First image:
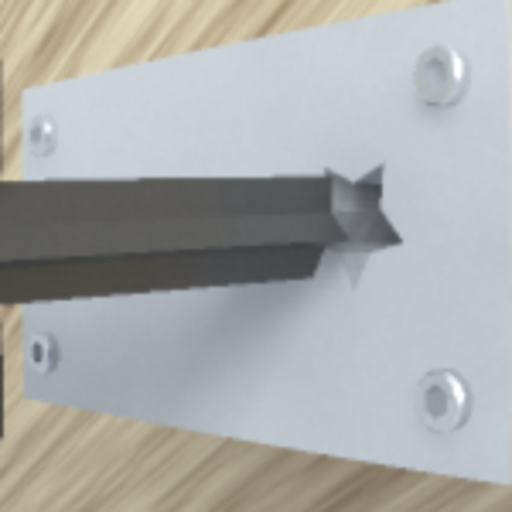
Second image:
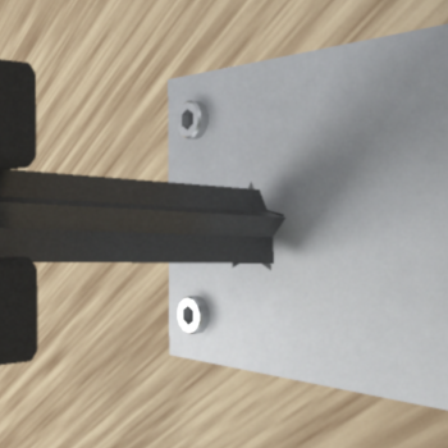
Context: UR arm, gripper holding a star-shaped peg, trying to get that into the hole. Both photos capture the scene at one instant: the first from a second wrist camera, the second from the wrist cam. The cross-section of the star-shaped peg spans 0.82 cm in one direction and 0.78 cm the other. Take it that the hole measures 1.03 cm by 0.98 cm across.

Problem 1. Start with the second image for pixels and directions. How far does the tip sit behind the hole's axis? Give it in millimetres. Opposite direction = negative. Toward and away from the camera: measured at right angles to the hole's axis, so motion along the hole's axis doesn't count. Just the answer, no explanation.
-3

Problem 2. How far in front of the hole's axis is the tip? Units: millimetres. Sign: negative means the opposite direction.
3

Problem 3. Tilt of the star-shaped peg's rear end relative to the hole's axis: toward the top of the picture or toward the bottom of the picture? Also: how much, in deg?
2.6 deg up

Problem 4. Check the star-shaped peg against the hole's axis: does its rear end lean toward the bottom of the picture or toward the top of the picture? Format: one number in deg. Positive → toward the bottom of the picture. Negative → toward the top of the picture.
-2.6

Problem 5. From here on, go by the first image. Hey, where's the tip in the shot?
(313, 222)

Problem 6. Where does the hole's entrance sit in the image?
(353, 221)

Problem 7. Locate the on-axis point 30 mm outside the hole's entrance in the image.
(9, 215)

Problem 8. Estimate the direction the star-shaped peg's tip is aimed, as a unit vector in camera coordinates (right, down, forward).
[0.77, -0.06, 0.63]

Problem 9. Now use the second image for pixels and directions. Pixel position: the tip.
(259, 229)

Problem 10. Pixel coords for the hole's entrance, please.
(251, 229)

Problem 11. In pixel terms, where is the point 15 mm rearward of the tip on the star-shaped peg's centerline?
(146, 225)

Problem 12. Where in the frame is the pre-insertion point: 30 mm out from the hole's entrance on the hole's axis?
(4, 235)

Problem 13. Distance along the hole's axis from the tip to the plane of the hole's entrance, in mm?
2 mm

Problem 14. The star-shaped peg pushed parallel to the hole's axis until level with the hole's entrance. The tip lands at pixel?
(269, 229)

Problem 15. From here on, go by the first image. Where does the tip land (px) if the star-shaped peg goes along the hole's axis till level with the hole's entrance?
(327, 222)

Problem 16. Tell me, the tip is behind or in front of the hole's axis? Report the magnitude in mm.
3 mm behind

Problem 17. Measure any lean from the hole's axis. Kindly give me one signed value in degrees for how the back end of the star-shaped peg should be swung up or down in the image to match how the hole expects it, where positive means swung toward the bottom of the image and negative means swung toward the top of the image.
-2.6°

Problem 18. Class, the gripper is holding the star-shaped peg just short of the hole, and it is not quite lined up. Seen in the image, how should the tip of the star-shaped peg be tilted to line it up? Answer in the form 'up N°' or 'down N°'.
down 2.6°
